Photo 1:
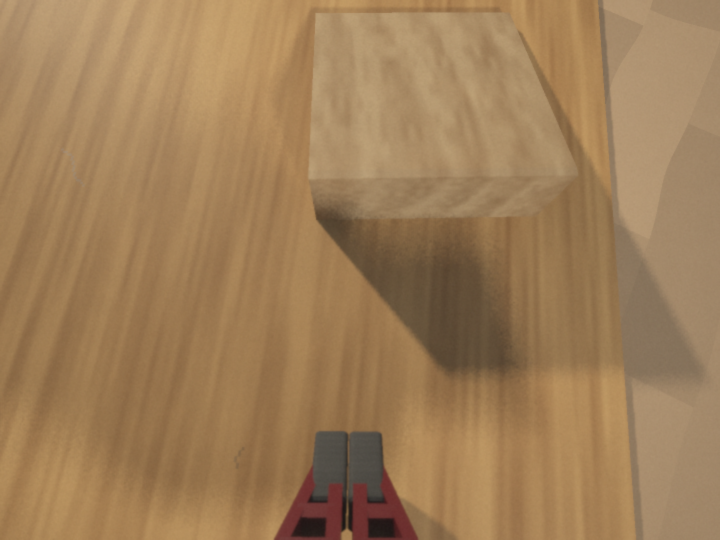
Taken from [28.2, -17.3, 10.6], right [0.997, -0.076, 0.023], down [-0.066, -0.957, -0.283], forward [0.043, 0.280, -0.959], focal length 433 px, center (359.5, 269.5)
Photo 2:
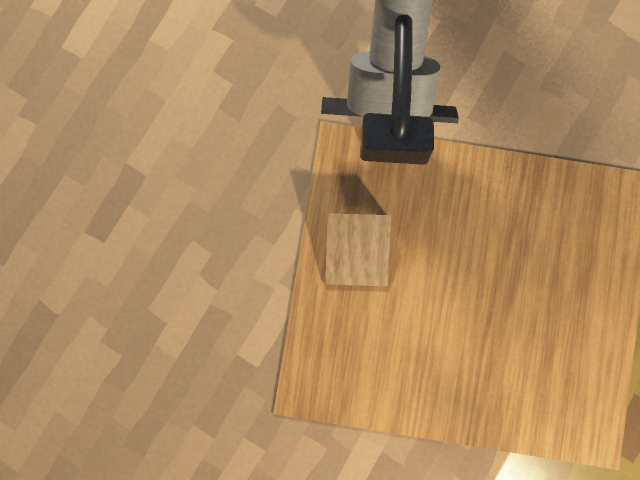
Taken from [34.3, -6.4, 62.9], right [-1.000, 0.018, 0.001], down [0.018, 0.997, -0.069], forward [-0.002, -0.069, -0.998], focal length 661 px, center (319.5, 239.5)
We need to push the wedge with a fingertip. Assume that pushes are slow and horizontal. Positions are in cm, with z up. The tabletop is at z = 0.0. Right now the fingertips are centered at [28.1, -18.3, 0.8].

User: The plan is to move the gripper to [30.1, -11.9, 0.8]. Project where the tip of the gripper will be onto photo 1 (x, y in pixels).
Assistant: [411, 172]

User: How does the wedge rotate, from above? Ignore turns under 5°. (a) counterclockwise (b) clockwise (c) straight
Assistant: c

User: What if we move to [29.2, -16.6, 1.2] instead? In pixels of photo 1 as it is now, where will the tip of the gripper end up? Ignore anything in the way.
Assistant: [395, 363]

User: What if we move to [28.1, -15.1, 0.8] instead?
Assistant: [339, 301]

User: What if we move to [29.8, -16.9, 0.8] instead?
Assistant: [421, 372]
